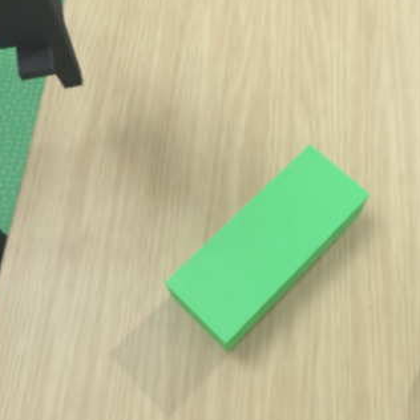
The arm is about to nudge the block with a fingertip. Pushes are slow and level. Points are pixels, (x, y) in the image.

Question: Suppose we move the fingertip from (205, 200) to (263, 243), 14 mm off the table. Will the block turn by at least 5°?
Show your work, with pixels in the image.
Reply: In the image, it goes mostly right.
The center of mass is at (269, 245).
The push's line passes through the center of mass.
Pushing right, through the center of mass, slides it with almost no turn.
Answer: No.
